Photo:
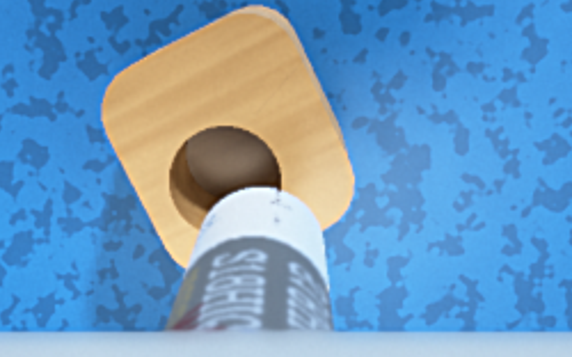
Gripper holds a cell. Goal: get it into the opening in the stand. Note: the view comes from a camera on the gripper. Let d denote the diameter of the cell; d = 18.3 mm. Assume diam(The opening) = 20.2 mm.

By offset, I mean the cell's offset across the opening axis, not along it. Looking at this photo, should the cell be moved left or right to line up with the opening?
It should be moved left.

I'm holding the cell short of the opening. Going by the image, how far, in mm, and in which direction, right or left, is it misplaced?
8 mm, right

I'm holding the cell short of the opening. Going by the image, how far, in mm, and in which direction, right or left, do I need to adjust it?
8 mm, left

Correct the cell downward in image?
No

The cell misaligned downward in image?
Yes

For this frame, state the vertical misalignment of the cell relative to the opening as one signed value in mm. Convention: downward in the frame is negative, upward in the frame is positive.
-2 mm
